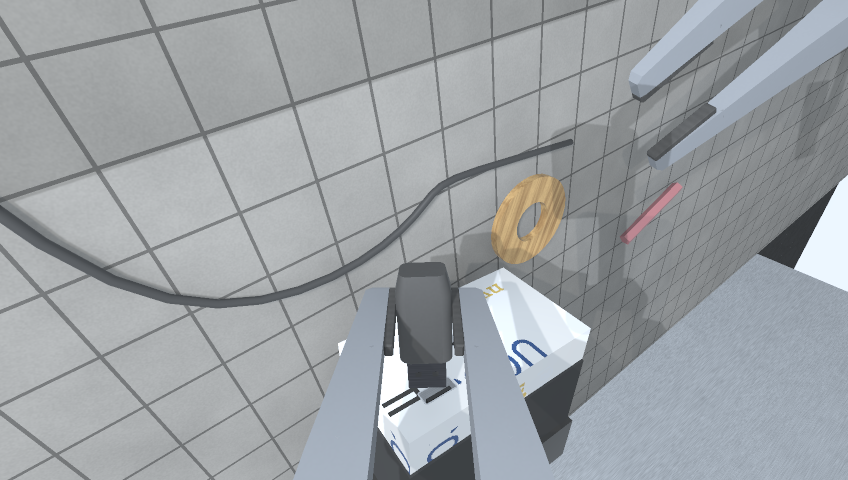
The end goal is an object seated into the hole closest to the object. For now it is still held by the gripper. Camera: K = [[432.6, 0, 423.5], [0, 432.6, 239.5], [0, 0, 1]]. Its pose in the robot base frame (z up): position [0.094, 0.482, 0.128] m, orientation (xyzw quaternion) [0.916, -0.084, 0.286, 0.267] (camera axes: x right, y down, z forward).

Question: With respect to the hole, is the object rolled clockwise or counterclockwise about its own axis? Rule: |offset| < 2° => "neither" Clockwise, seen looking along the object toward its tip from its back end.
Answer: Clockwise

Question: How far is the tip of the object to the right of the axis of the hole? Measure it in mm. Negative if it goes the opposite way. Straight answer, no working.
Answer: -3.2

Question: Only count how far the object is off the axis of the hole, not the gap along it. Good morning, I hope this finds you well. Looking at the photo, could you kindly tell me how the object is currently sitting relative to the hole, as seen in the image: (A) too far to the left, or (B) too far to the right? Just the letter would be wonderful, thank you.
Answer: A

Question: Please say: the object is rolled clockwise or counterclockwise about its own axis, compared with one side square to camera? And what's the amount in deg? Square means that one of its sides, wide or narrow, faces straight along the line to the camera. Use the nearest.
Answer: Clockwise, 2°

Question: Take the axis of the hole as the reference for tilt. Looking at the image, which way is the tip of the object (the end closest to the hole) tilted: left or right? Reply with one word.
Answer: right

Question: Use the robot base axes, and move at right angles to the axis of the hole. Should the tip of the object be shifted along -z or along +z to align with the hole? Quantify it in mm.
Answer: -z, 0.5 mm

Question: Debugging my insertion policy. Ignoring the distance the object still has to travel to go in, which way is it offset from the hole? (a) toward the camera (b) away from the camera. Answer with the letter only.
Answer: a

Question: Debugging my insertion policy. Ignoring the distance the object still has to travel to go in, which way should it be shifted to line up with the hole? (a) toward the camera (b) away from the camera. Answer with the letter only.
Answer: b

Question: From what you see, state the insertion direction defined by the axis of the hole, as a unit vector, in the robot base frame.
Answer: [0.00, -1.00, 0.00]

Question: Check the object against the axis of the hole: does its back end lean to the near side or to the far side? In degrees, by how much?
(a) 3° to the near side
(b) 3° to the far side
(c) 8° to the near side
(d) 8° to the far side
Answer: d

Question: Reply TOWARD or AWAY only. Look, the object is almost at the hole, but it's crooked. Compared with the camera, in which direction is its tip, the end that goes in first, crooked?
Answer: TOWARD

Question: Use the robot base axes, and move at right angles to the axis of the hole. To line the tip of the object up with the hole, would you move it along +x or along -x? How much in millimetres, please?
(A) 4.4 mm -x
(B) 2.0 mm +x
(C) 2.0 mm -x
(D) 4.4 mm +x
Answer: D

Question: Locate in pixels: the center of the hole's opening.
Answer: [437, 390]

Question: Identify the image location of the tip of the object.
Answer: [427, 383]

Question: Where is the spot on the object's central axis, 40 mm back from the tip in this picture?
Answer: [422, 273]

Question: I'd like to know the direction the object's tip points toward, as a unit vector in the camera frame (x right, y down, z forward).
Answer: [0.04, 0.91, 0.42]

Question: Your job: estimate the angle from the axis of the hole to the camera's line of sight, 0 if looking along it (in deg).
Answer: 38°

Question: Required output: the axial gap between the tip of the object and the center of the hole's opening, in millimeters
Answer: 7.1 mm

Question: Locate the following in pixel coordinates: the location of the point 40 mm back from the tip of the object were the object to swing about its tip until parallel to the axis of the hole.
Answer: [428, 284]

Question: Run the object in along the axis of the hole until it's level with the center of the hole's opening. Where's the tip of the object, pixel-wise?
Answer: [427, 397]

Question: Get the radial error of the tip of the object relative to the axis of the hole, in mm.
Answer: 4.5 mm
